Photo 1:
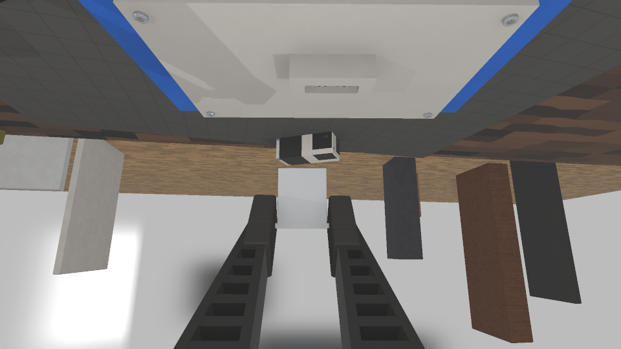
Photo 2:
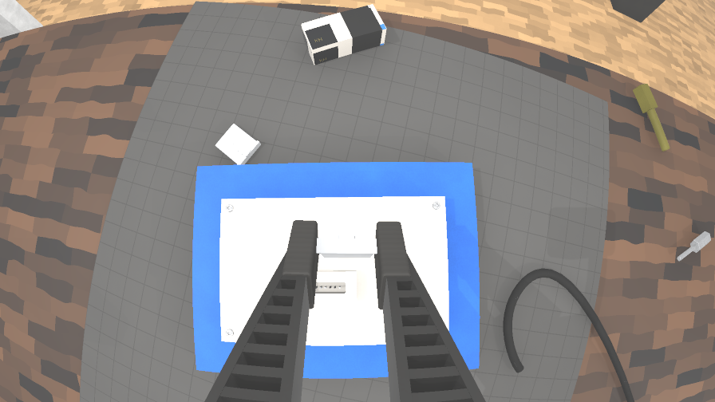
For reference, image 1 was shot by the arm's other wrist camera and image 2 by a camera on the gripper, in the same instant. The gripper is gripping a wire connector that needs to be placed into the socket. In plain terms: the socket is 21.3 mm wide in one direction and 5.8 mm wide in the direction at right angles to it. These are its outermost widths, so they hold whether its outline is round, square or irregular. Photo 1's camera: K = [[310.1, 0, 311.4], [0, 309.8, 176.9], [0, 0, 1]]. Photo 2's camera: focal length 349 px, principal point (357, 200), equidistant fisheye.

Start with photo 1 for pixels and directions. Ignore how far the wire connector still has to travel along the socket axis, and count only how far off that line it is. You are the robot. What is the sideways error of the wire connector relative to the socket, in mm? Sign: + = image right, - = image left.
-12 mm

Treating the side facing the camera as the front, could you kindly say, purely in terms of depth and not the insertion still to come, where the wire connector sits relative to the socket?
Behind it

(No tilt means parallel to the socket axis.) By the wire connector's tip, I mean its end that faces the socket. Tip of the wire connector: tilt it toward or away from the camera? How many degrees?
Away, 4°

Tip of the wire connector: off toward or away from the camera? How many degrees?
Toward, 4°
